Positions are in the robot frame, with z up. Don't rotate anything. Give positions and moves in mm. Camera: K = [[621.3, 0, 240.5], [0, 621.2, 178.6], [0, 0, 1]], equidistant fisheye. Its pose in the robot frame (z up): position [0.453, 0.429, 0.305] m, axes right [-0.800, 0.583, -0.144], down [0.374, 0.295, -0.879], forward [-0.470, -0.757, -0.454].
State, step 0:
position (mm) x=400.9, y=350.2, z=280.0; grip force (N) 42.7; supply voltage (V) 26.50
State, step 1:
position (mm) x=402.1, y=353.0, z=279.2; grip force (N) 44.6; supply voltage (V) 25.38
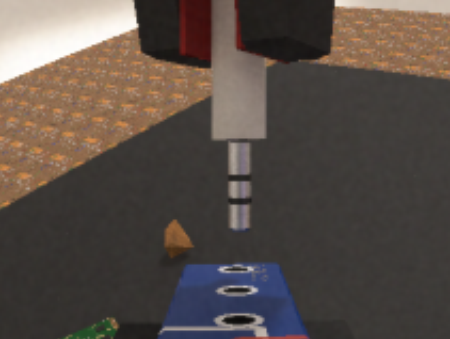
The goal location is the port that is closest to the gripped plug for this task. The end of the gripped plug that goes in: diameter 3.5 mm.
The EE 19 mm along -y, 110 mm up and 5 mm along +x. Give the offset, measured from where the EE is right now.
x=5.0, y=-19.0, z=110.0

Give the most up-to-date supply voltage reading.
25.38 V

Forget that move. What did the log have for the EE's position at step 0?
x=400.9, y=350.2, z=280.0
